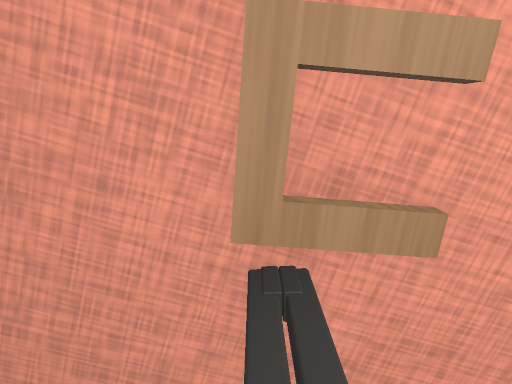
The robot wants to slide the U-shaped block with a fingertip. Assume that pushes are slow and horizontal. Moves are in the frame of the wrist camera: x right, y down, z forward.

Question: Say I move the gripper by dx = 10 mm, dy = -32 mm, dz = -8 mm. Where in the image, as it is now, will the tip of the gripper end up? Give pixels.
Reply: [302, 214]

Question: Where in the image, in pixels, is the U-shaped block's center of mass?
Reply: [329, 139]

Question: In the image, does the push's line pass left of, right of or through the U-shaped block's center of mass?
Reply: Through it

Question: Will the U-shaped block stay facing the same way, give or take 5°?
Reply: Yes

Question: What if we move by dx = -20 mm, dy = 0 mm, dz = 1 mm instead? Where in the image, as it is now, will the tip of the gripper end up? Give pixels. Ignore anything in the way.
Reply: [237, 278]

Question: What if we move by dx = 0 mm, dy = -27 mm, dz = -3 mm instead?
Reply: [278, 224]

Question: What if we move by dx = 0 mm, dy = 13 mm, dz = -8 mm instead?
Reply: [279, 311]
